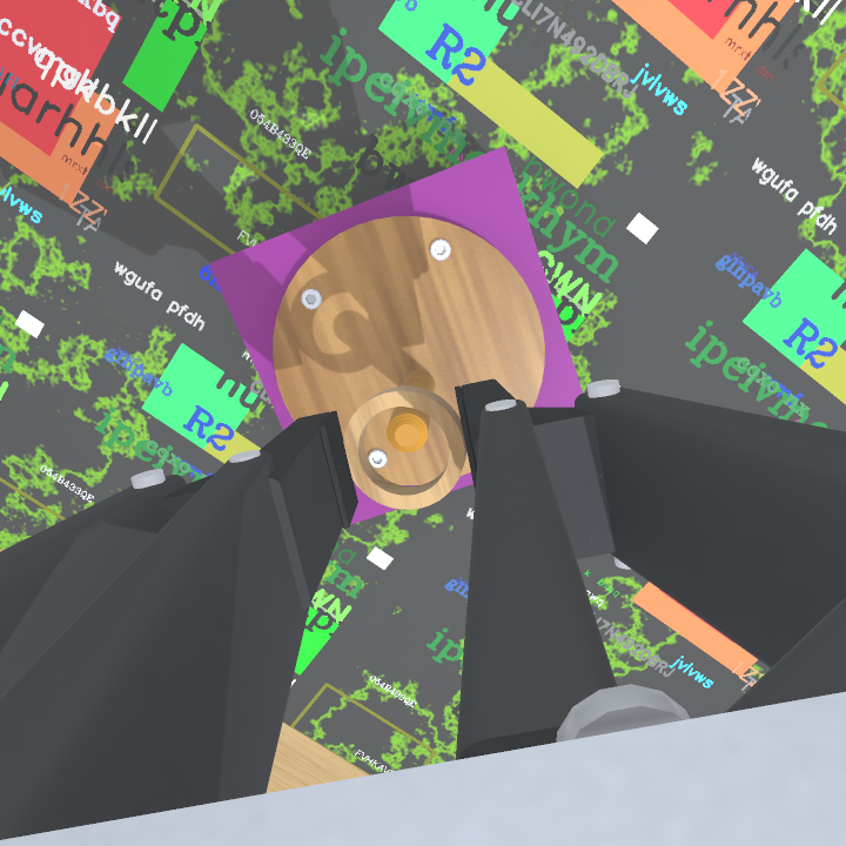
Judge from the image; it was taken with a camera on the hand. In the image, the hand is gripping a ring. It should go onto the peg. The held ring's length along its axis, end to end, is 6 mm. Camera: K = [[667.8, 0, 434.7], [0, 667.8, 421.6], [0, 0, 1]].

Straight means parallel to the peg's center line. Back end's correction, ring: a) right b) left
a

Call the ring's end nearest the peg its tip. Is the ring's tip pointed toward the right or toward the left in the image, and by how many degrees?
Toward the right, 6.3°

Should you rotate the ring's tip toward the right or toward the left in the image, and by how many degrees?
Toward the left, 6.3°

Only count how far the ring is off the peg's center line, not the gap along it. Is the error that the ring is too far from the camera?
Yes

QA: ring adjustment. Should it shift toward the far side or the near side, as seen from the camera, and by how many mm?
Near side, 1 mm

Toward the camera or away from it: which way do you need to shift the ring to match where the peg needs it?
Toward

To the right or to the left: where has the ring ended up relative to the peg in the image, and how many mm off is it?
To the right, 1 mm
